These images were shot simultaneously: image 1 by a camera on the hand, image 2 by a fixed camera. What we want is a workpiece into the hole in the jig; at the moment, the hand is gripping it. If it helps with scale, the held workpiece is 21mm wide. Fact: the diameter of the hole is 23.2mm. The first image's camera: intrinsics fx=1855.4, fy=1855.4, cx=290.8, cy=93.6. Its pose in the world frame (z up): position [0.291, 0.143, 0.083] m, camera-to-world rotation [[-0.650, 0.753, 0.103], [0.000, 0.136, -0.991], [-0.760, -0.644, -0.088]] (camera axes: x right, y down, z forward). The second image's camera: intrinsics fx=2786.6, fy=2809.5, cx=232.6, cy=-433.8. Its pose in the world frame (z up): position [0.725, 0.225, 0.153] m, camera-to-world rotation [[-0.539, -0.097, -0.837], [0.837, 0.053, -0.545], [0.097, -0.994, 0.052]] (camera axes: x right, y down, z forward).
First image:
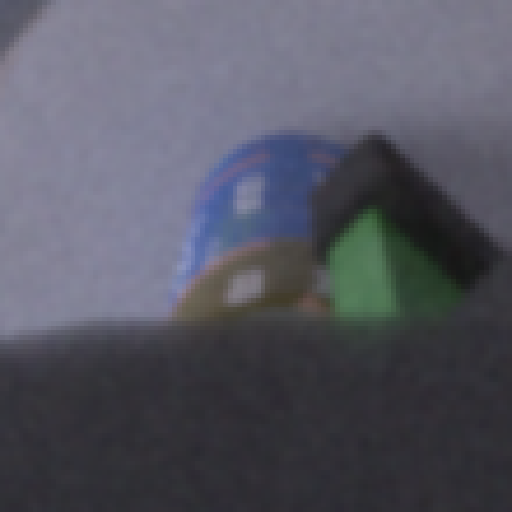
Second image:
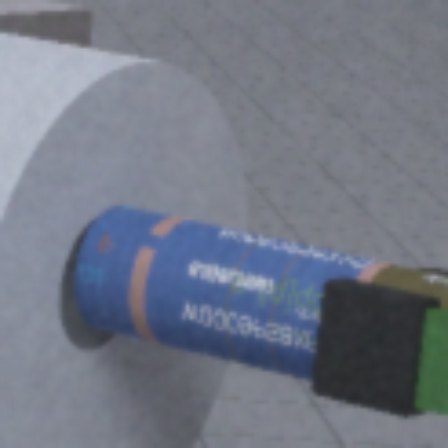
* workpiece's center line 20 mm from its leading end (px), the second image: [204, 288]
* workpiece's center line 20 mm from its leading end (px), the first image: [291, 273]
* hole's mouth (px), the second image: [99, 282]
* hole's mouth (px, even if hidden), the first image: [295, 258]
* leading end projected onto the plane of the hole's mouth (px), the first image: [291, 229]
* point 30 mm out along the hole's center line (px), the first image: [296, 333]
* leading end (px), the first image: [291, 229]
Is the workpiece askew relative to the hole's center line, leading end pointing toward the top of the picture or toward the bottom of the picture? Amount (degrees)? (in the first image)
0°
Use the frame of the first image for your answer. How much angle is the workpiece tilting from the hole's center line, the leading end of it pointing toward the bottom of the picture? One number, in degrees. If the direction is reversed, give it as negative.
0
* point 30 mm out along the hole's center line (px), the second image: [245, 316]
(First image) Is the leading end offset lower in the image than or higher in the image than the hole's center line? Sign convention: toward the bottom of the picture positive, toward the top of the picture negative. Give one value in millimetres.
-3.2
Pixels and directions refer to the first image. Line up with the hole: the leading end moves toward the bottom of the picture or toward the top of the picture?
down
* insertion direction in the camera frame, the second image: [-0.84, -0.05, 0.55]
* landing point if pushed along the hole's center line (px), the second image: [108, 266]
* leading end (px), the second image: [108, 266]
